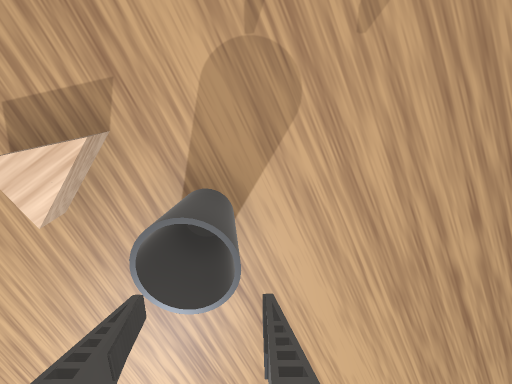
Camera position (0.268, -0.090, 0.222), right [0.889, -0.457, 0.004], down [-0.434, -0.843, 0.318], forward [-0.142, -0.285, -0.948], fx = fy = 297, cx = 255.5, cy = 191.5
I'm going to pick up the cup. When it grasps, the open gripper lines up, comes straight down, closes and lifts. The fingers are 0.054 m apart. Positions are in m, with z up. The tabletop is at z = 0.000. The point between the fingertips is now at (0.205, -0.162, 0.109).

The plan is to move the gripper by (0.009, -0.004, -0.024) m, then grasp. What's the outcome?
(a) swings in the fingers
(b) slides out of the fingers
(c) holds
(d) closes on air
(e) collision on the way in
d

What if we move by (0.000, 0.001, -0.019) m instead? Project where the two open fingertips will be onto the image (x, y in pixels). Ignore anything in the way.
(156, 279) and (260, 278)

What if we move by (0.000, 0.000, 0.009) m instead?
(137, 320) and (262, 319)
